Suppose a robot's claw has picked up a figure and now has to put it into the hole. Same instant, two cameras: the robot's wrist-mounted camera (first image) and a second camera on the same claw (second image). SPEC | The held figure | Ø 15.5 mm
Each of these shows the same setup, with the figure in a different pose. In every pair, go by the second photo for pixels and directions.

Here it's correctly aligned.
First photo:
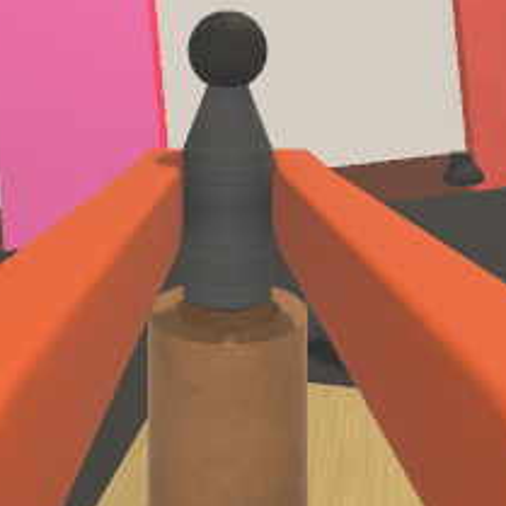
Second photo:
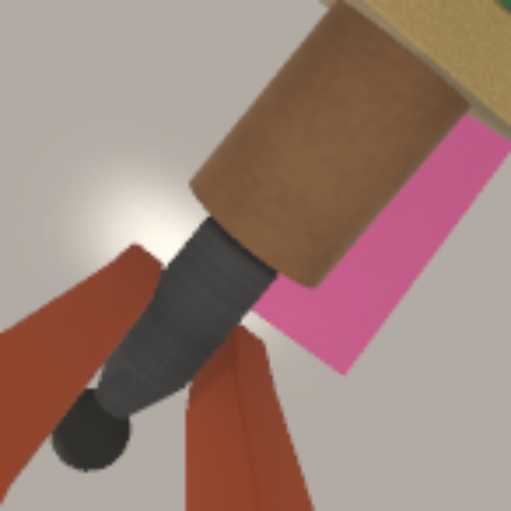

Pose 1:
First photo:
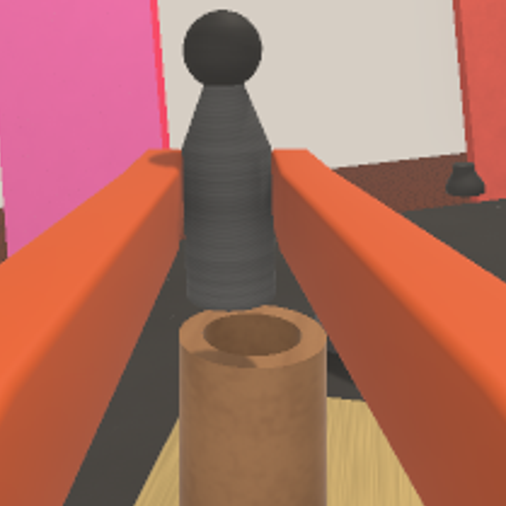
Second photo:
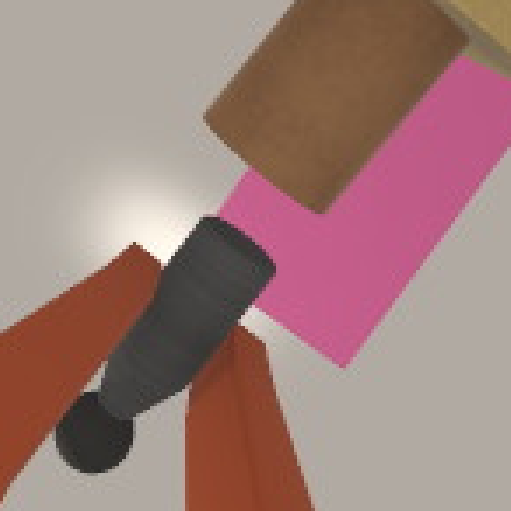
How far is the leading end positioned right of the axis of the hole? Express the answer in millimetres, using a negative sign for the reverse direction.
5.5

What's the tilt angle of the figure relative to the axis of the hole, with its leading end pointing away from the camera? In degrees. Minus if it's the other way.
-1

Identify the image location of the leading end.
[241, 242]

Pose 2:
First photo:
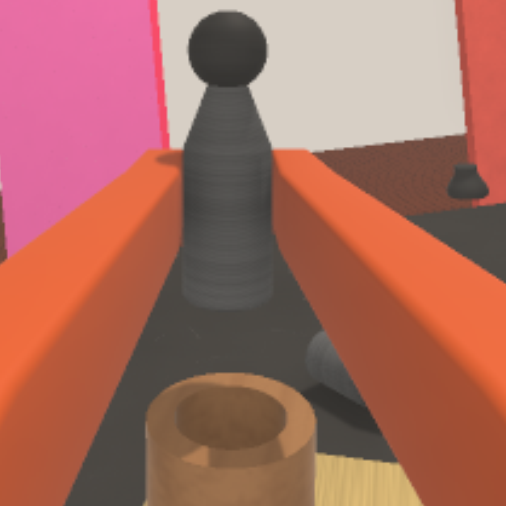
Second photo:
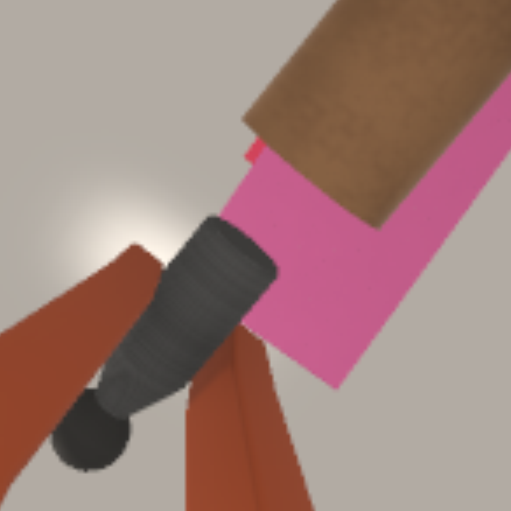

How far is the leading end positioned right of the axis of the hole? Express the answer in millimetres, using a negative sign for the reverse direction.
-0.9

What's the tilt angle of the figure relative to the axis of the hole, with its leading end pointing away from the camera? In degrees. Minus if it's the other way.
-1

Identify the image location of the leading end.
[244, 243]

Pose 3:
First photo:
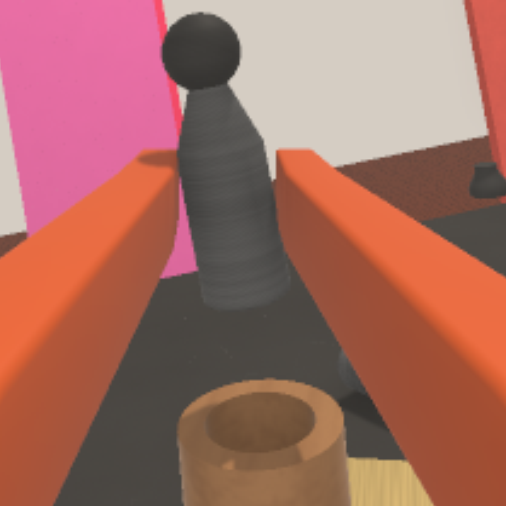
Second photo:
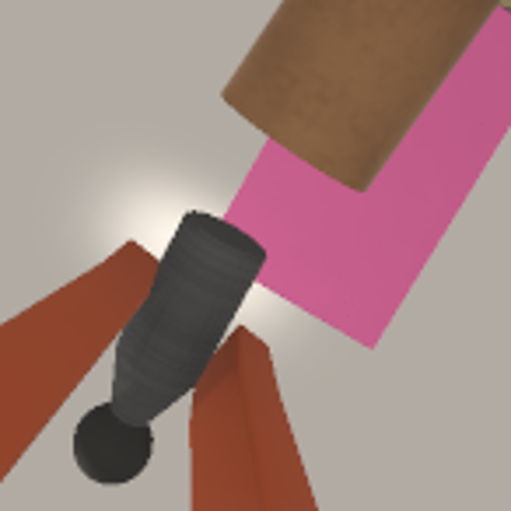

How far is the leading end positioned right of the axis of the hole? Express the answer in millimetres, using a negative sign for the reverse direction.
-0.4

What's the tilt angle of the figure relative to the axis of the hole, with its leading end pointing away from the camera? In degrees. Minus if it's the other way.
-1

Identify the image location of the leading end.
[227, 233]

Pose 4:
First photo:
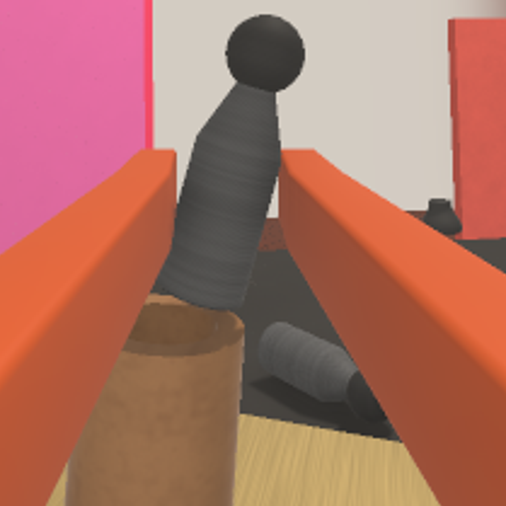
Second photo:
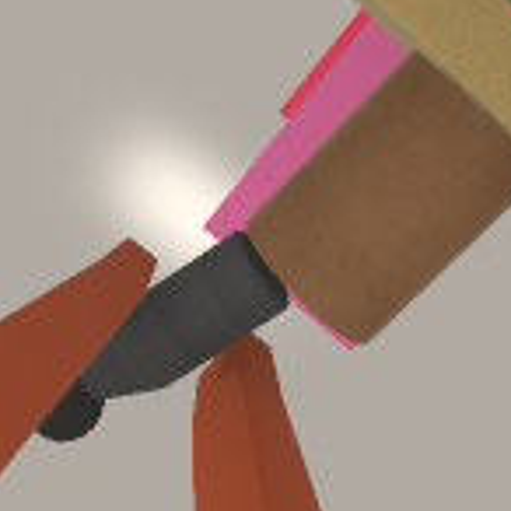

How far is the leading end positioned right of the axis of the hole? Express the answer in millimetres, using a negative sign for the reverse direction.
-6.5

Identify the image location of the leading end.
[264, 267]

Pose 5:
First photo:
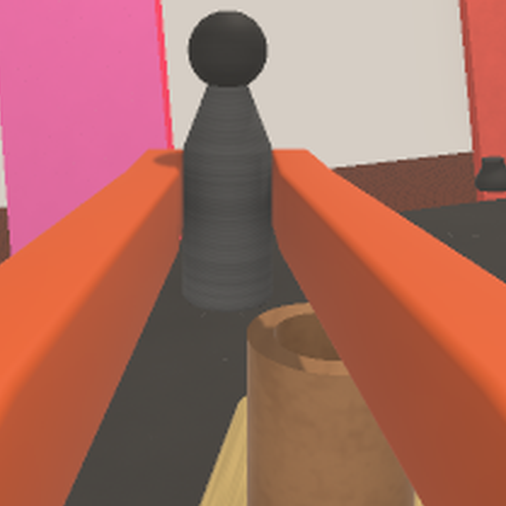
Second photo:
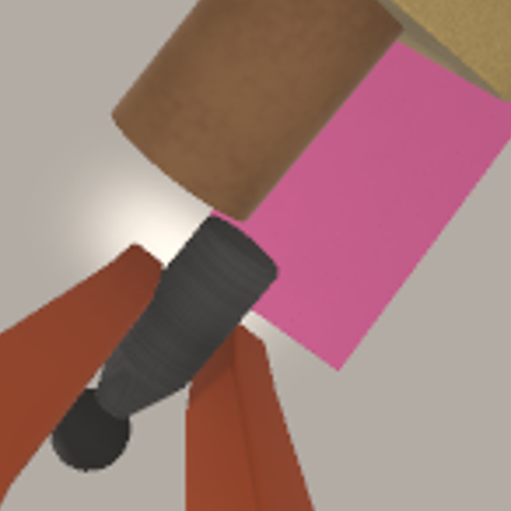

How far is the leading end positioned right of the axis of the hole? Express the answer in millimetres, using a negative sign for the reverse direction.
16.2

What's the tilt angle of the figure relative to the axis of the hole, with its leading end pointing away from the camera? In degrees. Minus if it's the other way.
0

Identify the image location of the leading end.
[244, 243]
